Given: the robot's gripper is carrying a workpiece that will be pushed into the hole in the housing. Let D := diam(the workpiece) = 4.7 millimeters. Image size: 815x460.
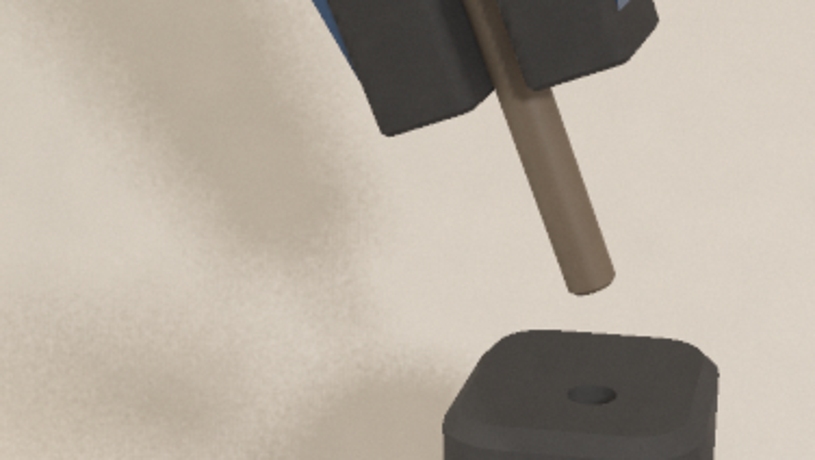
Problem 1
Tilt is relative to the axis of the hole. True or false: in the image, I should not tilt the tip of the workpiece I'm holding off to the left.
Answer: False
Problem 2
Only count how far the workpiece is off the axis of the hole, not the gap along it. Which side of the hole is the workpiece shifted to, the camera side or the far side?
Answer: The camera side, 3 mm.
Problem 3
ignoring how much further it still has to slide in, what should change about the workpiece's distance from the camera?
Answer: make it farther
